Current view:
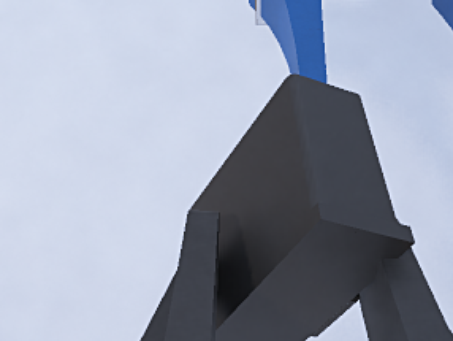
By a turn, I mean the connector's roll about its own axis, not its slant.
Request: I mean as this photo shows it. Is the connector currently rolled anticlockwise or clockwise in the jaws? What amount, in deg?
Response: Clockwise, 26°
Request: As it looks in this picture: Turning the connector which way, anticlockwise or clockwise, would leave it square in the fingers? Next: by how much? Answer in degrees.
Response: Anticlockwise, 26°
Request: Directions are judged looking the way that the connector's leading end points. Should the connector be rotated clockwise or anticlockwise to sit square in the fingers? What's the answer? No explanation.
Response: Anticlockwise
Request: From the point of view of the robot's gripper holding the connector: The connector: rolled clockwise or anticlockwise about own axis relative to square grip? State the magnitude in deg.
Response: Clockwise, 26°
